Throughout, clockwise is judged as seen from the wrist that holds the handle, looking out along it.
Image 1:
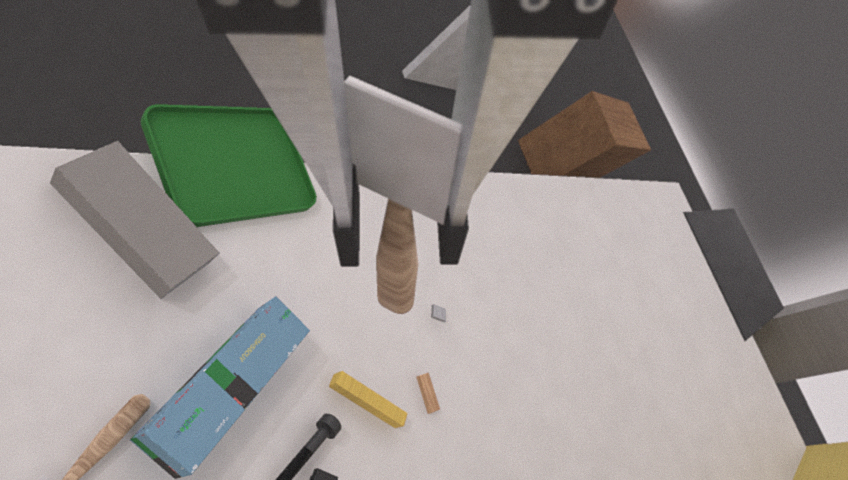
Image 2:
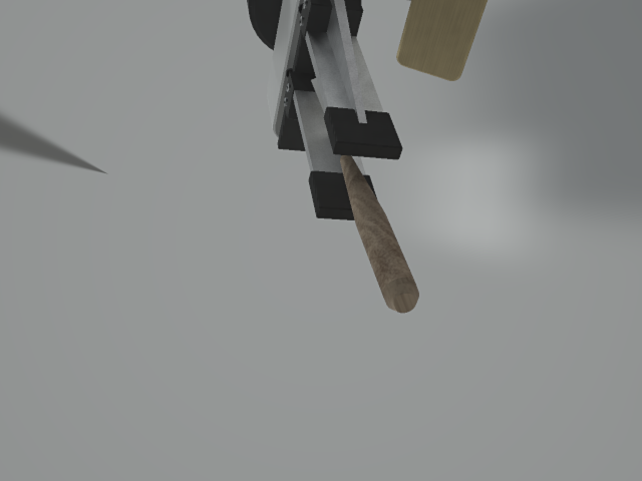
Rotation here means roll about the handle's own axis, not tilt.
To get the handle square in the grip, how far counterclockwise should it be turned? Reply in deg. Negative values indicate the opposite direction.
+30
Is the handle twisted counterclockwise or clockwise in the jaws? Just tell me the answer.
clockwise
